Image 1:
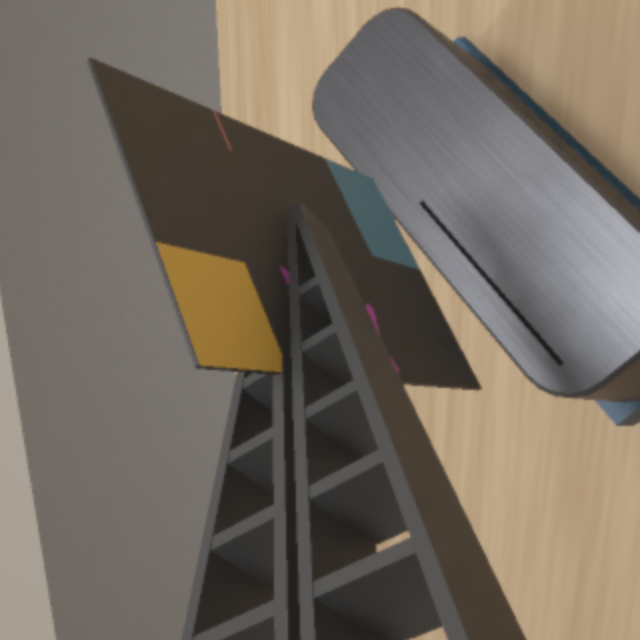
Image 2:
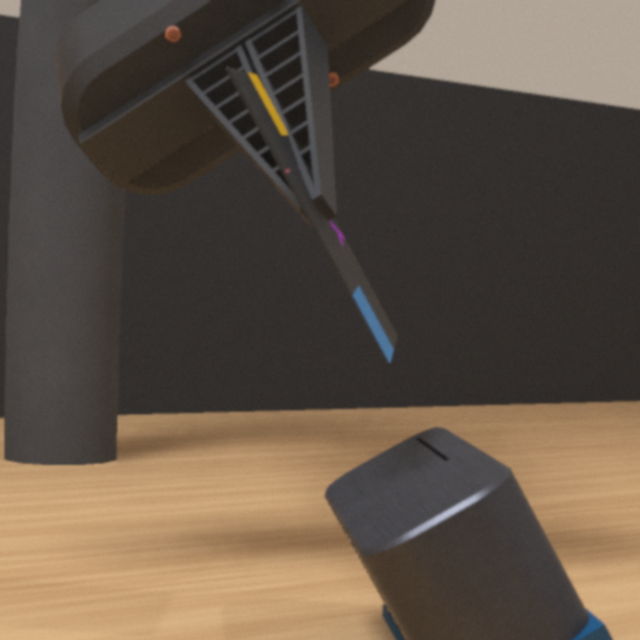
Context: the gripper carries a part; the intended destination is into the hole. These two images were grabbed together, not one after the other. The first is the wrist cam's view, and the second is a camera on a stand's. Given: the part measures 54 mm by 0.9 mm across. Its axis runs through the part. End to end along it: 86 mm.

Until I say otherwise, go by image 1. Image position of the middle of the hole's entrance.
(486, 277)

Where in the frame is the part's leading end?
(422, 277)

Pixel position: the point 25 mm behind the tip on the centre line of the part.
(362, 260)

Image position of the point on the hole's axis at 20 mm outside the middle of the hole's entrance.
(449, 265)

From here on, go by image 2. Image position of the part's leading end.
(392, 350)

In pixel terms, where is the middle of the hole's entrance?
(431, 448)

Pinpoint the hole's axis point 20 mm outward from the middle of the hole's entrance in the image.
(397, 386)

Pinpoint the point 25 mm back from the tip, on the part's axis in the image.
(350, 271)

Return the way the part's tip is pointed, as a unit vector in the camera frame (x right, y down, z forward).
[0.47, 0.87, 0.16]

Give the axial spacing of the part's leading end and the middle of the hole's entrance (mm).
29.3 mm

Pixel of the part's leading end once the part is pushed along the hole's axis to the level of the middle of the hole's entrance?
(442, 441)

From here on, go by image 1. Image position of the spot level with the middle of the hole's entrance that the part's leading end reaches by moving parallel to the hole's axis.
(479, 293)

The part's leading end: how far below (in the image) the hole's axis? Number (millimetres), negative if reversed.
4.3

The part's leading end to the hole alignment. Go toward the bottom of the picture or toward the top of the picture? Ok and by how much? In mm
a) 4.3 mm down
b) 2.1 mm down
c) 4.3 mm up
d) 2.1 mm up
c

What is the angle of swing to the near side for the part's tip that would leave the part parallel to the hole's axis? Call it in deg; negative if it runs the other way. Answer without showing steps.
0

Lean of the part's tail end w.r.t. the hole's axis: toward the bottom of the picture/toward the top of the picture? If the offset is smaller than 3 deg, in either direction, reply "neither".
neither

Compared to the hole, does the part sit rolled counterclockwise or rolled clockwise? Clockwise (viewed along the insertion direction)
clockwise

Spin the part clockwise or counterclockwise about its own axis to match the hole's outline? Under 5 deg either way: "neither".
counterclockwise

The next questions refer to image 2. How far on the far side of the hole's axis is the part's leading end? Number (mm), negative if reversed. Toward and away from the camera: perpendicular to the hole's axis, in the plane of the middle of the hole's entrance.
2.3

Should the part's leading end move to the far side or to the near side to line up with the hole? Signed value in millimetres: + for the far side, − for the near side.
-2.3
